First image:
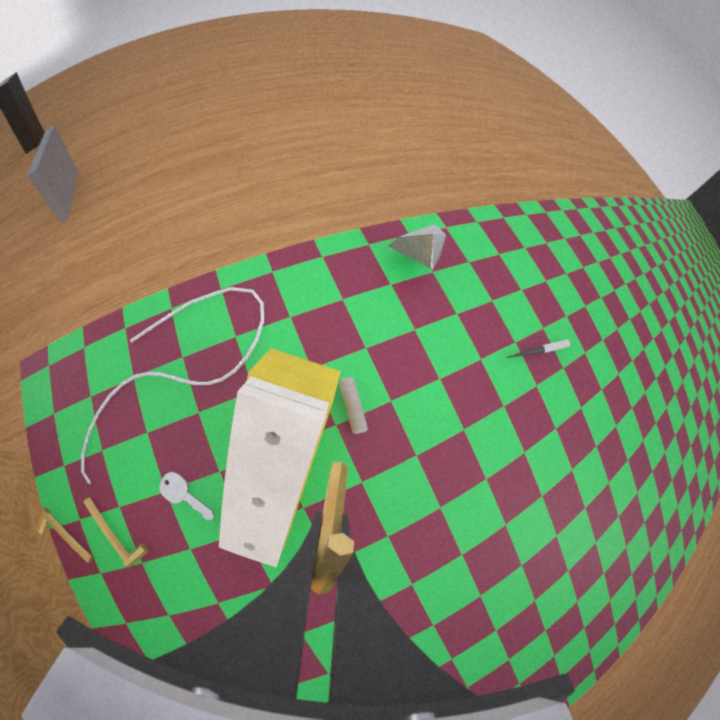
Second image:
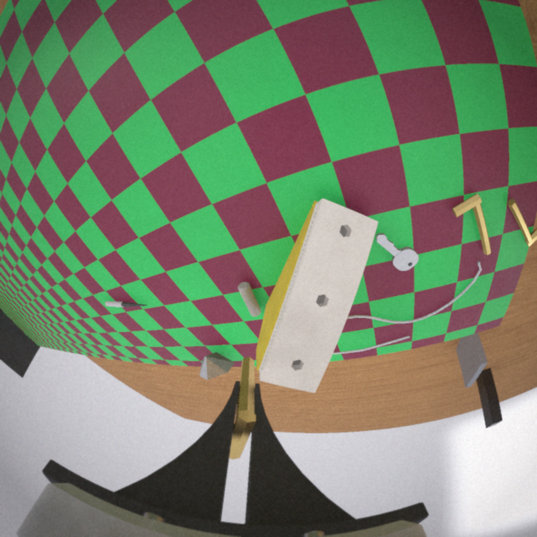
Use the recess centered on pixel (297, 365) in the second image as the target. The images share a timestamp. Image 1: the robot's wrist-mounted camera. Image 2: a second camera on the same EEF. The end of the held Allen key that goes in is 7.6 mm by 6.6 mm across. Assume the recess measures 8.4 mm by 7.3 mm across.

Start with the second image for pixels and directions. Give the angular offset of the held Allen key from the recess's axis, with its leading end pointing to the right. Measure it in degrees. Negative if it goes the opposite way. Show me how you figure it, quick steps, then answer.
Leading end at [248, 361]
50 mm back along its center line: [245, 414]
If it were straight, that would be at [245, 414]
The difference has a component of 0.0 px to the left
At about 2.48 px/mm, that's 0.0 / 2.48 = 0.0 mm
Its back end leans asin(0.0 / 50) = 0° that way
Final answer: 0

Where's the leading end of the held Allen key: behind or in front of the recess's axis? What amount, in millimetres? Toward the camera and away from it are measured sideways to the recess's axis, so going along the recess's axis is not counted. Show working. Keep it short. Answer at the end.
The second image: leading end at [248, 361], recess at [297, 365]
The first image: leading end at [339, 467], recess at [272, 438]
Let g be the gap along the axis, d the offset away from the second image's camera, and s the offset to the right in the second image
s ≈ -29.3 mm
In the second image it looks -11.2 mm out along the axis: 0.48 g + 0.86 d + 0.17 s = -11.2
In the first image it looks -1.3 mm out along the axis: 0.61 g - 0.63 d + 0.48 s = -1.3
Solving: g = 8.5 mm, d = -12.0 mm
Final answer: In front, 12.0 mm

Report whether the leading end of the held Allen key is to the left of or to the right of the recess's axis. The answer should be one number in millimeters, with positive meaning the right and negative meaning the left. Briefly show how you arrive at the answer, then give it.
Leading end at [248, 361], recess at [297, 365]
Gap along the axis ≈ 8.3 mm
Pushed straight in, it lands at [248, 355]
Its miss has a component of 47.2 px to the left
Scale that way ≈ 1.61 px/mm
Offset = 47.2 / 1.61 = 29.3 mm
Final answer: -29.3
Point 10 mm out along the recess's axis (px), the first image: [266, 451]
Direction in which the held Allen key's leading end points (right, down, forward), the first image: [0.04, -0.34, 0.94]
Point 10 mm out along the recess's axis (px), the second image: [300, 372]
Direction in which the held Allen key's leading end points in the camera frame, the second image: [-0.05, -0.08, 1.00]
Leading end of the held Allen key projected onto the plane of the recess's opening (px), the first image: [341, 455]

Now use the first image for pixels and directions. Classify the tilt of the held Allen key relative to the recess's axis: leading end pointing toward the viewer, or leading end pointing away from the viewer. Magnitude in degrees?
0°
